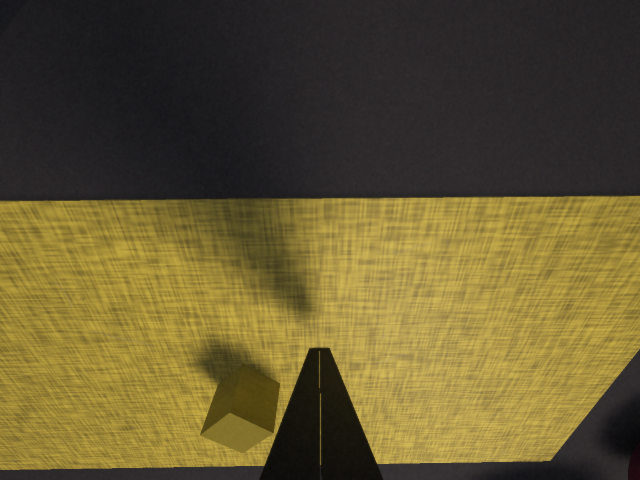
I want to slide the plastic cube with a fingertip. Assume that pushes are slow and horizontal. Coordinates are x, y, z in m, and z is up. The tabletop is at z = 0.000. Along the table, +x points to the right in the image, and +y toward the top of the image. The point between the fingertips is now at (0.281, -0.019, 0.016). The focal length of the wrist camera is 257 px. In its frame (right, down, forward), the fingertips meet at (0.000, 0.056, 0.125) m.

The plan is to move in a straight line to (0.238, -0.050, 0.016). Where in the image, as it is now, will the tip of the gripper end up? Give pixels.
(239, 395)

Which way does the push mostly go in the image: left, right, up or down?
left

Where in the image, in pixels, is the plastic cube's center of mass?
(243, 407)

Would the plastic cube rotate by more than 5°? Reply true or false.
true
